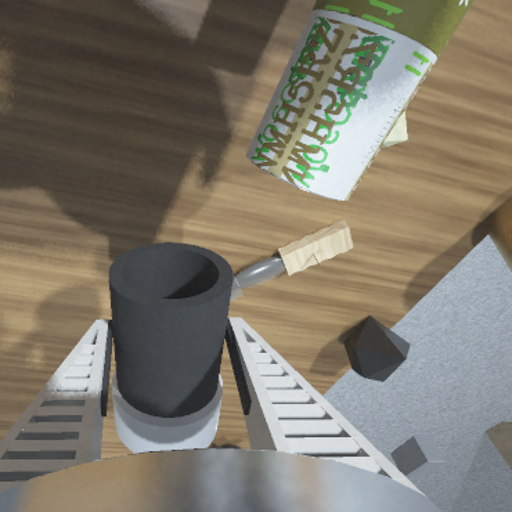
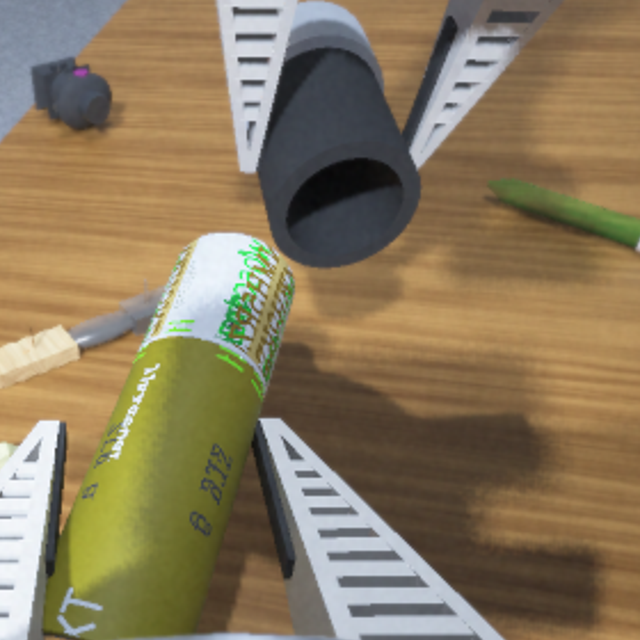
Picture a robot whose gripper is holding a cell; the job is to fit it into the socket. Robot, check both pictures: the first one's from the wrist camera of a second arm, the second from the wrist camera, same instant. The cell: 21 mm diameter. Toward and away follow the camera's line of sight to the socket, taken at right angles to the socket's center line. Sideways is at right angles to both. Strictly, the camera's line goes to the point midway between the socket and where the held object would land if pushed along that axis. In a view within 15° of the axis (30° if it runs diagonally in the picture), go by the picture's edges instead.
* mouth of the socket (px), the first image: x=170, y=271
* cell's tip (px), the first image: x=295, y=177
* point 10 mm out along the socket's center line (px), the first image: x=171, y=230
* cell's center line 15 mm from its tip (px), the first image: x=341, y=92
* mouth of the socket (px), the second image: x=343, y=210
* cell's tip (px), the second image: x=234, y=281
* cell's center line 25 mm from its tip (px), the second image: x=194, y=391
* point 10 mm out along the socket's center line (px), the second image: x=354, y=244
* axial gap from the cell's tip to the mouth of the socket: 21 mm
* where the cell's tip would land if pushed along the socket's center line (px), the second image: x=221, y=208
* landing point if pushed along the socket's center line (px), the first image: x=275, y=270

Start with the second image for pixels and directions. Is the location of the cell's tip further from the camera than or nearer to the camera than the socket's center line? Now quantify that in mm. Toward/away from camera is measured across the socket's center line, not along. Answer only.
10 mm nearer

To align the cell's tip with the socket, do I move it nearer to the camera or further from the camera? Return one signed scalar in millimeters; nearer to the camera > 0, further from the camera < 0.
-10

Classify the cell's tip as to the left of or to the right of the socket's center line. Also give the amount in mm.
21 mm left

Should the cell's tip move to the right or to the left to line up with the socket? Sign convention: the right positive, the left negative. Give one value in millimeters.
21

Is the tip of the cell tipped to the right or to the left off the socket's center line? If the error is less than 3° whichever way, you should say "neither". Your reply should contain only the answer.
right

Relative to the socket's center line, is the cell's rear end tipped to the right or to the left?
left
